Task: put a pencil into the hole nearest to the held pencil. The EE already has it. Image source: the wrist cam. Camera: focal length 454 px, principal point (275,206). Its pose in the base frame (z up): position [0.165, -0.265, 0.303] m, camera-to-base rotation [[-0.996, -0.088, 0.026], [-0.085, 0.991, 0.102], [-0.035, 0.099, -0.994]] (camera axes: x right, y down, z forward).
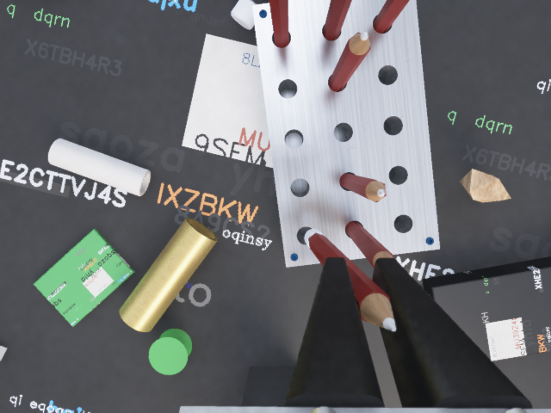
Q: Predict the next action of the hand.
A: Swing the pencil's rear end 5° left, pivoting on its leading end. Shift the pencil 3 mm left and 5 mm down in the image. Then push it straight in.
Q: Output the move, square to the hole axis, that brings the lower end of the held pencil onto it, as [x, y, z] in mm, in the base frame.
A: [2.2, 4.7, 0.0]
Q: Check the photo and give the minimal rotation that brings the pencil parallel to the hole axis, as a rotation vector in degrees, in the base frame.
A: [-1, 5, 0]
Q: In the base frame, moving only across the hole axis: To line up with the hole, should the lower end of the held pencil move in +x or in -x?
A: +x
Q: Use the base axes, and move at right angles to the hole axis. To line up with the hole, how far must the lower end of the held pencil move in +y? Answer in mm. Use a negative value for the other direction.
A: 5
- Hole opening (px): (306,235)
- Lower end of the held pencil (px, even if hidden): (313,237)
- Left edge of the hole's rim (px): (296,235)
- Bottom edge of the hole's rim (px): (306,245)
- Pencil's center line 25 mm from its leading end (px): (320,246)
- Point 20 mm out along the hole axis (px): (307,241)
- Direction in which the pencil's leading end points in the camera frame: [-0.06, -0.09, 0.99]
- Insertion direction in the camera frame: [0.04, -0.10, 0.99]
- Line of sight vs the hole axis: 10°
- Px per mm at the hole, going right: 1.7
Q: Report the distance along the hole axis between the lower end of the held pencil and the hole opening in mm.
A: Can't tell exactly from nearly end-on: about 10 to 37 mm. A look from the side would help.
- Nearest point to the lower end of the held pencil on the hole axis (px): (308,246)
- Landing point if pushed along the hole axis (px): (310,228)
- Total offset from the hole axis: 5 mm
